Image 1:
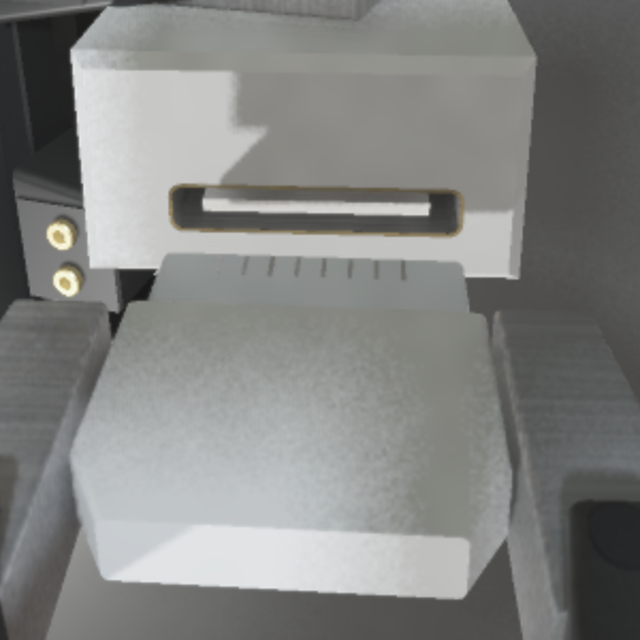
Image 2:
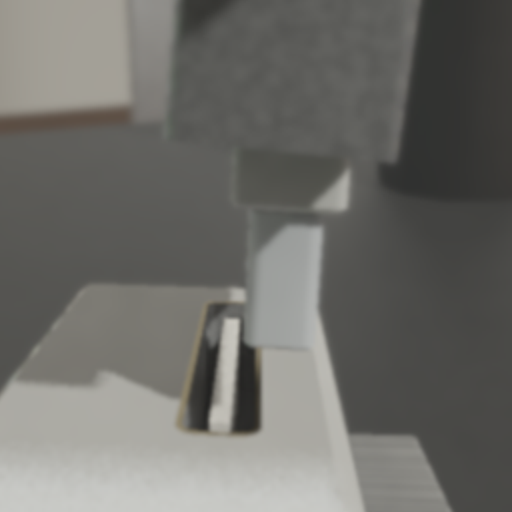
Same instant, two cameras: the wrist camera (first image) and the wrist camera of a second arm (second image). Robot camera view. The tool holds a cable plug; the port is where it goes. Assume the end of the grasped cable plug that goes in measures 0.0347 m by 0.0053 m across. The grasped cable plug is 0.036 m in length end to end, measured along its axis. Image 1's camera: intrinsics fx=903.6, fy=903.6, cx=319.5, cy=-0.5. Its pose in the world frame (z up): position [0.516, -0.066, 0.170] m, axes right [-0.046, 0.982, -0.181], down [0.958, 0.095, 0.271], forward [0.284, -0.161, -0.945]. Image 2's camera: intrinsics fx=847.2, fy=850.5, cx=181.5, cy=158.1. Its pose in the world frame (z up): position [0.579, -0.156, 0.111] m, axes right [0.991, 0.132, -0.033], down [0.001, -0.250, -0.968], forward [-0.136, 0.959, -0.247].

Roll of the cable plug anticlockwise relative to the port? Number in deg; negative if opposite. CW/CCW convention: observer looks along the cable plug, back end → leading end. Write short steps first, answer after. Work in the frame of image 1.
Across its leading end, its midline runs from [164, 269] to [463, 279]
Matched to the port, that would run from [164, 269] to [462, 280]
So it's rolled about 0°
Final answer: 0
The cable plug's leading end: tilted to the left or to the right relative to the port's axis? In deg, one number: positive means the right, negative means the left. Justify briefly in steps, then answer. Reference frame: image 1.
Leading end at [312, 274]
30 mm back along its center line: [287, 495]
If it were straight, that would be at [295, 485]
The difference has a component of 6.9 px to the left
At about 11.8 px/mm, that's 6.9 / 11.8 = 0.6 mm
Its back end leans asin(0.6 / 30) = 1° that way, so its leading end points to the right
Final answer: 1
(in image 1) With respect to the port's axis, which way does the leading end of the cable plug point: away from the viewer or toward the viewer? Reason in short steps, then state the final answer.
If it were straight, the cable plug would be seen about 35° from end-on
It's seen about 37° from end-on
Its back end leans 37 - 35 = 2° away from the viewer, so its leading end points toward the viewer
Final answer: Toward
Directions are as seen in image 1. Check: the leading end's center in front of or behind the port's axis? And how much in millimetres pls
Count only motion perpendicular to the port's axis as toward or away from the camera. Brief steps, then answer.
Image 1: leading end at [312, 274], port at [315, 210]
Image 2: leading end at [274, 284], port at [226, 353]
Let g be the gap along the axis, d the offset away from image 1's camera, and s the offset to the right in image 1
s ≈ 0.3 mm
In image 1 it looks 7.3 mm out along the axis: 0.51 g + 0.86 d = 7.3
In image 2 it looks 6.4 mm out along the axis: 0.94 g - 0.03 d + 0.33 s = 6.4
Solving: g = 6.8 mm, d = 4.4 mm
Final answer: 4.4 mm behind
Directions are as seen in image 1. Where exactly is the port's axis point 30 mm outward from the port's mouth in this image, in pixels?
[300, 385]
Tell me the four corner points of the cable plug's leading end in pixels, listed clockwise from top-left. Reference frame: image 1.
[163, 250], [464, 260], [461, 299], [166, 288]
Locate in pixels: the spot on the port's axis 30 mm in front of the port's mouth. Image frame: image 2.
[232, 35]
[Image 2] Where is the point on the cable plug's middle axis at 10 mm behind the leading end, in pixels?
[280, 179]
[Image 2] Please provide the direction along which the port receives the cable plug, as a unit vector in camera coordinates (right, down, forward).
[-0.01, 0.99, 0.11]
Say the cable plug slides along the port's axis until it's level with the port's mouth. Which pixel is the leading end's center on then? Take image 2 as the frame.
[272, 355]
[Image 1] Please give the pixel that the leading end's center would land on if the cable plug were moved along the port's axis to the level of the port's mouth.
[315, 241]
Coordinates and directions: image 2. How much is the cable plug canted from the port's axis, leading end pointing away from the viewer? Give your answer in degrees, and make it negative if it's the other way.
1
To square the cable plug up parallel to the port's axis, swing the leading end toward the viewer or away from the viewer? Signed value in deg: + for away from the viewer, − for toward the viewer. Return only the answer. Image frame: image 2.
-1
